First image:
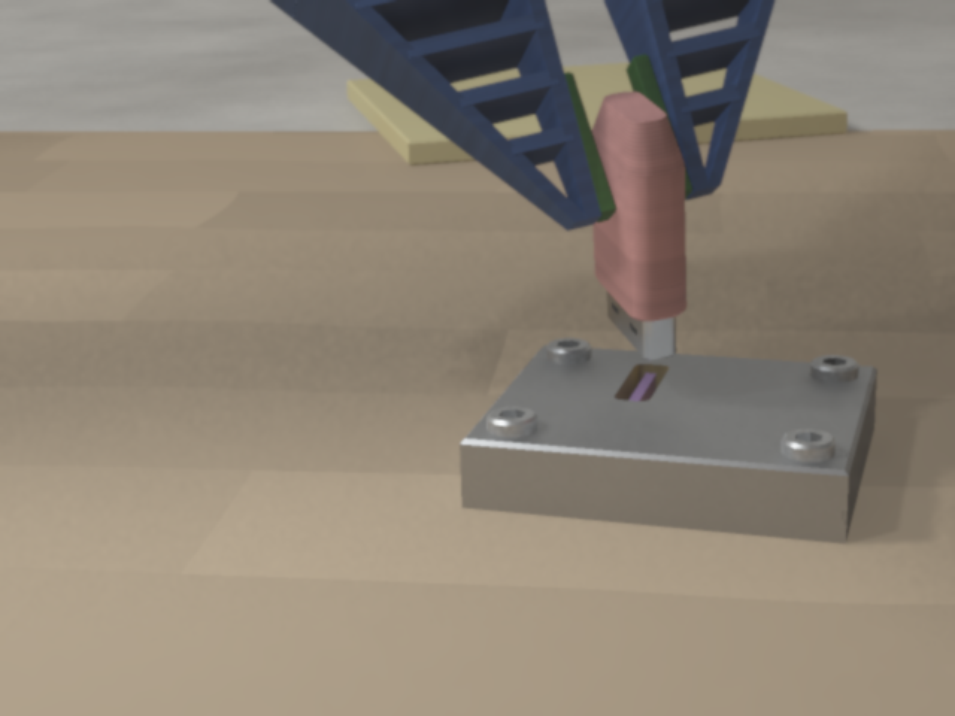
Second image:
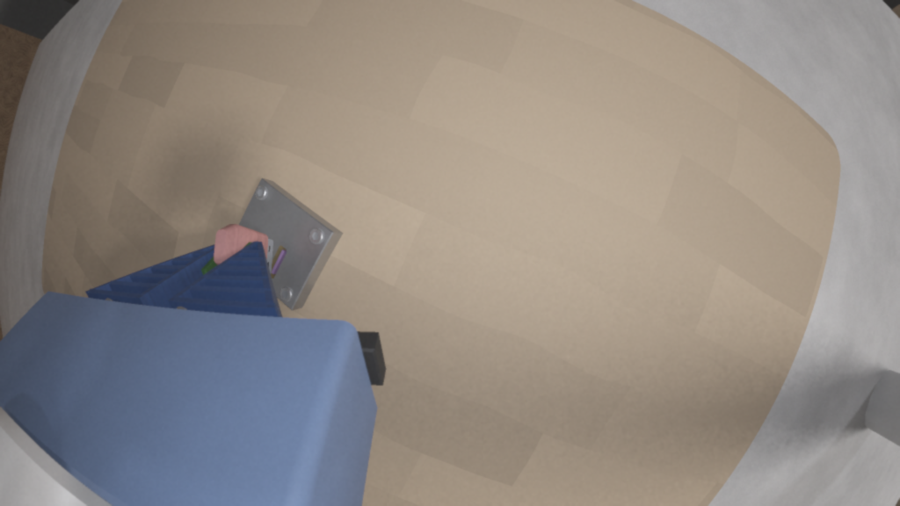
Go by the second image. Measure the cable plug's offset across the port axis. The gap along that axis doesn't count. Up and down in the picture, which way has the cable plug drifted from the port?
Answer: Up
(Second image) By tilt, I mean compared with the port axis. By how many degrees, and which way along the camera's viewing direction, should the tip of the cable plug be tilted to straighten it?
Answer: 5° toward the camera
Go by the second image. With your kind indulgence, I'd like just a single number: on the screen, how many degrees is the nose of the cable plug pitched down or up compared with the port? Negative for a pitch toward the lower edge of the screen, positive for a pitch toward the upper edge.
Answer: -8°
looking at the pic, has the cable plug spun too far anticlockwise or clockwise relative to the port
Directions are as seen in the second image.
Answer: anticlockwise
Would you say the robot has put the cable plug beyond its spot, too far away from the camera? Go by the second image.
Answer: No
